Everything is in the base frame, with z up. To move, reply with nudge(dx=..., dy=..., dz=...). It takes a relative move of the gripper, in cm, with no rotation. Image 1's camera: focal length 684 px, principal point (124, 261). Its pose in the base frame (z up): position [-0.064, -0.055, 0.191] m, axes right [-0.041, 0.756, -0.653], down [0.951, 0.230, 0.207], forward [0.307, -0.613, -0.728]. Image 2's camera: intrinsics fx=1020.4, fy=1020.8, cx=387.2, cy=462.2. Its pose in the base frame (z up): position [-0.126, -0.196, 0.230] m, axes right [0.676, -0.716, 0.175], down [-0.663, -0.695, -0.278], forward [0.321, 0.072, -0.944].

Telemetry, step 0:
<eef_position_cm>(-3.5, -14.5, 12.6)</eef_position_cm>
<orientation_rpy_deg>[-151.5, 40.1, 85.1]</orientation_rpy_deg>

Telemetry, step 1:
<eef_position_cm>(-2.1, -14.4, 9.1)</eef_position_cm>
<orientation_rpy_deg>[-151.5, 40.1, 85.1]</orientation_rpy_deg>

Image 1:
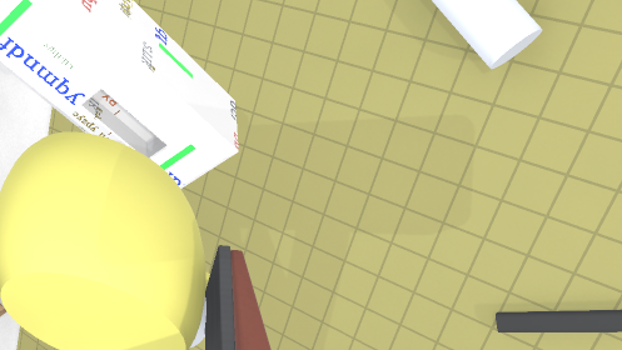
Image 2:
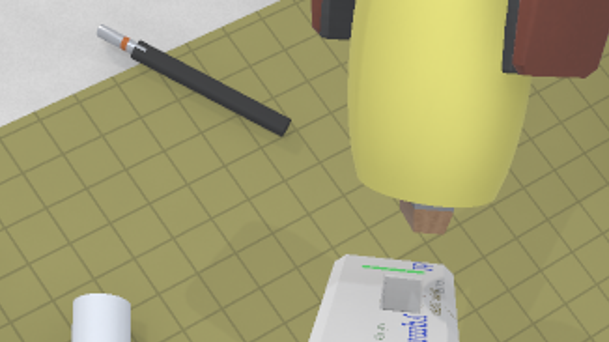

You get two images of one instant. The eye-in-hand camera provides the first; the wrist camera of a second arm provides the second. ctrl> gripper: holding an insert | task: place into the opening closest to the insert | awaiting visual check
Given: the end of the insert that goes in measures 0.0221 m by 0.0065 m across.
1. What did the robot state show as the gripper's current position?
(-2.1, -14.4, 9.1)

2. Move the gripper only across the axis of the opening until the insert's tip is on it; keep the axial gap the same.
nudge(dx=-0.1, dy=0.2, dz=-0.1)

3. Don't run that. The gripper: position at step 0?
(-3.5, -14.5, 12.6)

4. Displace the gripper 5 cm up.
nudge(dx=0.0, dy=0.0, dz=5.0)
